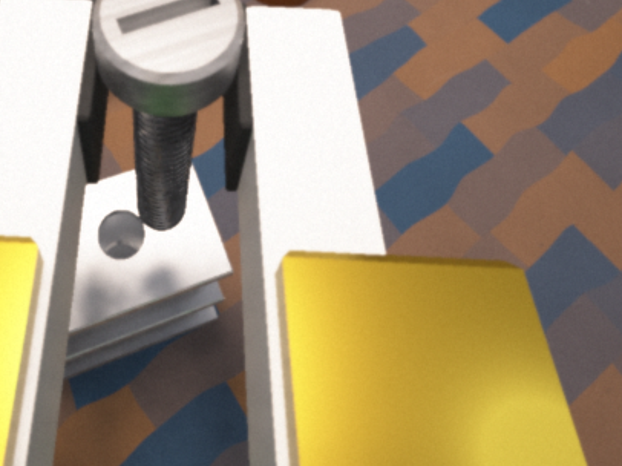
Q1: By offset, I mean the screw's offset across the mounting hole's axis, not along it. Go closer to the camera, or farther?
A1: Farther.

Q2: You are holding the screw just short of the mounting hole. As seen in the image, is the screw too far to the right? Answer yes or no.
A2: Yes
